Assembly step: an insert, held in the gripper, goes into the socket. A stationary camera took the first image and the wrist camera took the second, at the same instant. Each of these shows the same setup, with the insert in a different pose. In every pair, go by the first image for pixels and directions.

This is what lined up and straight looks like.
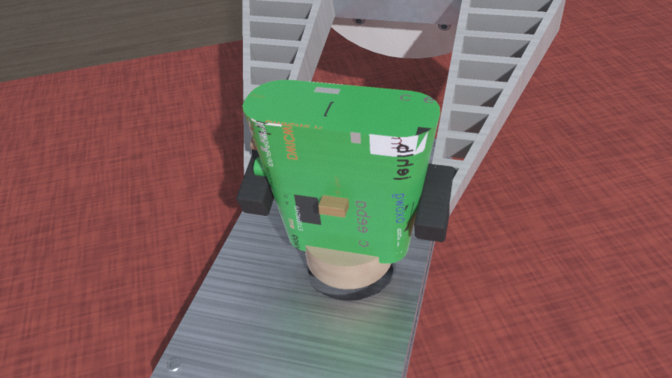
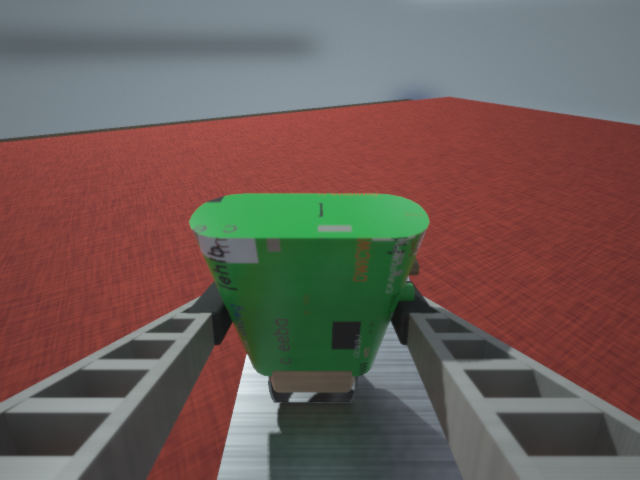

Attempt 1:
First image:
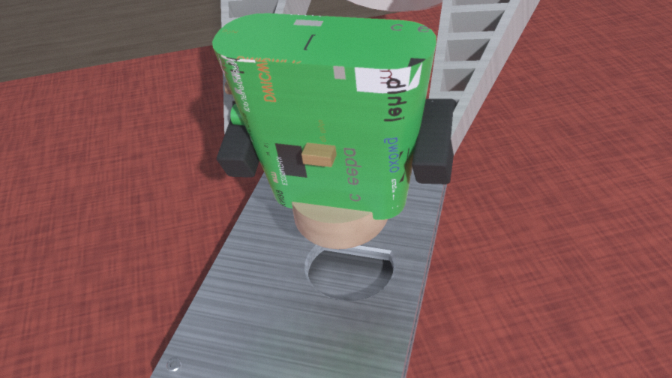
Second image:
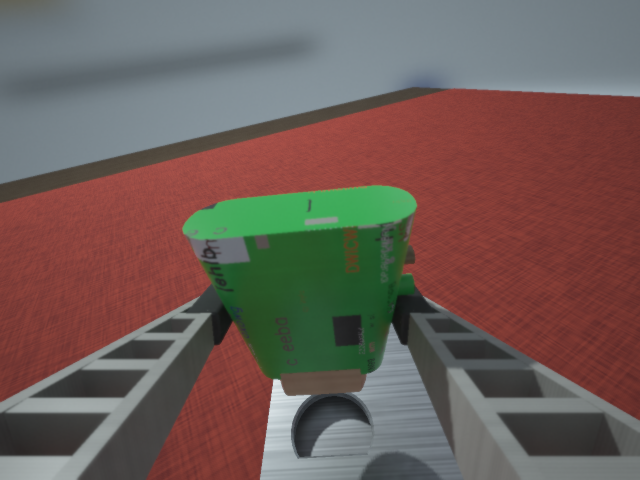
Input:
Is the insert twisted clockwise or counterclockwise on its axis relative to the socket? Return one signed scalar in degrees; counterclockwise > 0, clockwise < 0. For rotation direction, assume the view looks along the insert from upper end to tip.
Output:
0
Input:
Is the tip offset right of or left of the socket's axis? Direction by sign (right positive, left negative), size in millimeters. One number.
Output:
-1.5
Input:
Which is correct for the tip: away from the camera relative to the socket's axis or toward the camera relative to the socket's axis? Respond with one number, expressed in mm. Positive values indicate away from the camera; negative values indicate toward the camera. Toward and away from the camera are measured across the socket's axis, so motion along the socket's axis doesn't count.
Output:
-4.5
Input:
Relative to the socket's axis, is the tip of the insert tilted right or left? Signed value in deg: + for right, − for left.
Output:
2

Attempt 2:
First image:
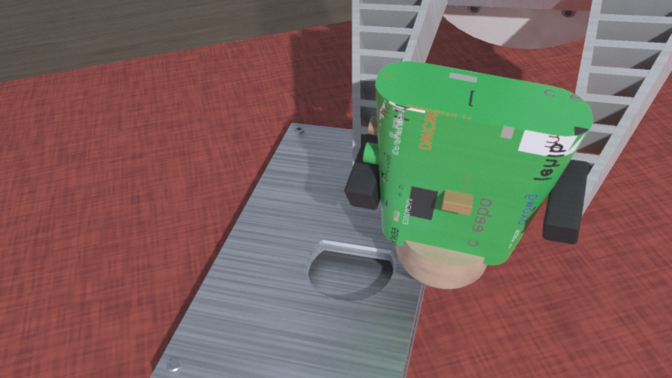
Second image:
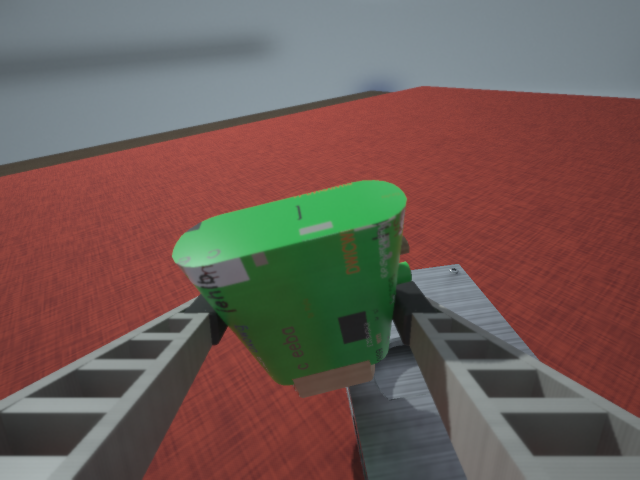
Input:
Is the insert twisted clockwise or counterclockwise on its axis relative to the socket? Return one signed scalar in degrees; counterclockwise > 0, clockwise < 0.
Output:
1
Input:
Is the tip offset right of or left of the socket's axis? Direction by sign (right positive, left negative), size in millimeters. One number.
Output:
29.5
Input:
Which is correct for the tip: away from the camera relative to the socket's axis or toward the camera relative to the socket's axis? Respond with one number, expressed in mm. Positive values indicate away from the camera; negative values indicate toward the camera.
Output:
-5.0
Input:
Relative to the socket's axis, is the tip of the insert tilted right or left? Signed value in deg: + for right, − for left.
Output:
-7

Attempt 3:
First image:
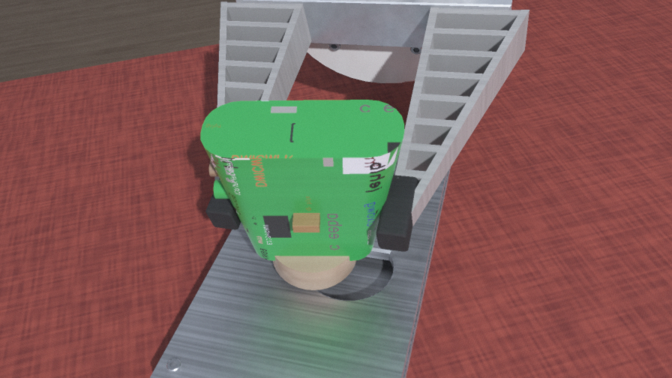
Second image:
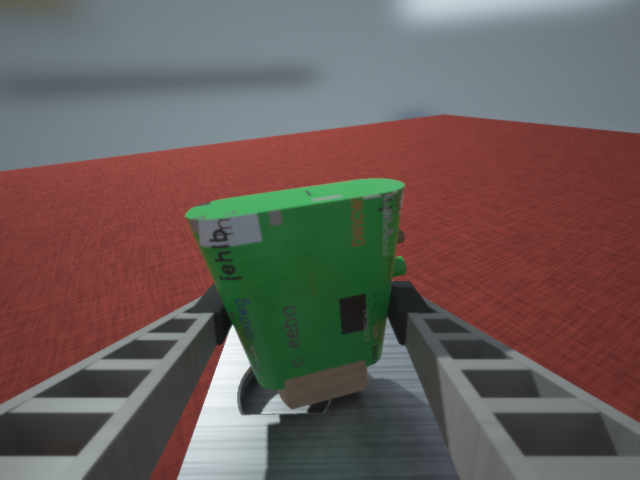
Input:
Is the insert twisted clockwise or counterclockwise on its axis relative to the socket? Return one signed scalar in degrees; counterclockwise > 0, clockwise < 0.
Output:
14
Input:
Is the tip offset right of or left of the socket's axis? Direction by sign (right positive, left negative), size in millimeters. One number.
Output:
-11.5
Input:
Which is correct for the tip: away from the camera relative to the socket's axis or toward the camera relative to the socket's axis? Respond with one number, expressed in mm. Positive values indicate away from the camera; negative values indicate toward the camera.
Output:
3.7
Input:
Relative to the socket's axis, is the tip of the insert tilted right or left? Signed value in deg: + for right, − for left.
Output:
-1

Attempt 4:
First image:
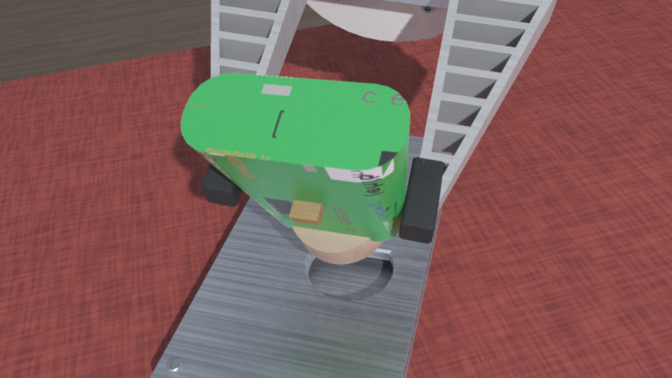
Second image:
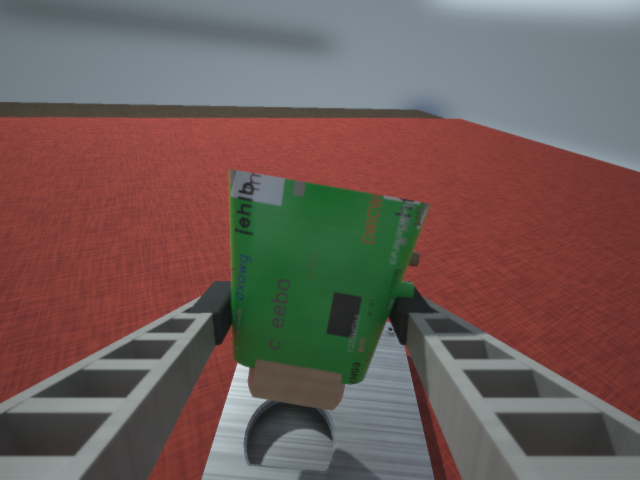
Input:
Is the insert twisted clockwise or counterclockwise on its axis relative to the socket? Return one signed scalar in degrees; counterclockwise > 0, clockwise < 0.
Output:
-2
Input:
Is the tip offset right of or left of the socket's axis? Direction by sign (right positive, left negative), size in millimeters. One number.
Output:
-0.7
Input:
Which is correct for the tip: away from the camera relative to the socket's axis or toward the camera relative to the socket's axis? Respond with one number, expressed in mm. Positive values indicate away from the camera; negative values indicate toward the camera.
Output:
-3.4
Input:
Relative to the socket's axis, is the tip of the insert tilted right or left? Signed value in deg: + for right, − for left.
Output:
10

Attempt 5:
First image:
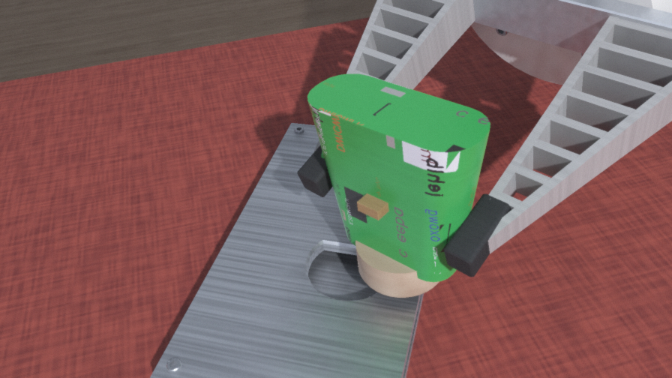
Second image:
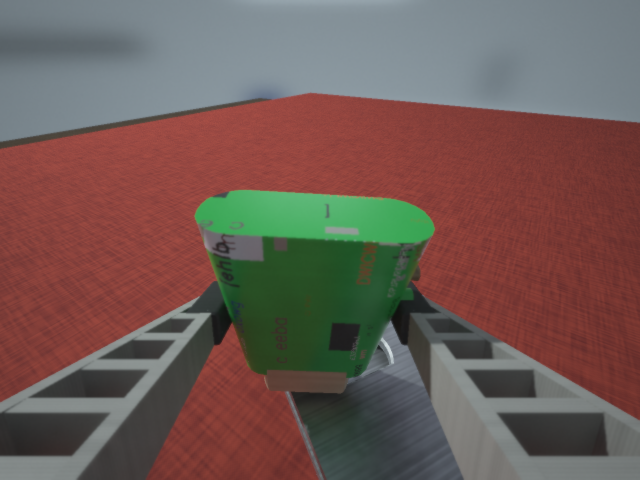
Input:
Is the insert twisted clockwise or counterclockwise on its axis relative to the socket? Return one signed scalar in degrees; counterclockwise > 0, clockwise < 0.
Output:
-25
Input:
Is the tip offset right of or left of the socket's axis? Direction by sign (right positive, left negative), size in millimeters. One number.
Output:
17.3
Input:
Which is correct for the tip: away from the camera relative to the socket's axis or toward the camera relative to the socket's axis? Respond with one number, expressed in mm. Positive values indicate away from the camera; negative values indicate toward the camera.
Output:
-4.0
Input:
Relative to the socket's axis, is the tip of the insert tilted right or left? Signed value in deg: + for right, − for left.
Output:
3
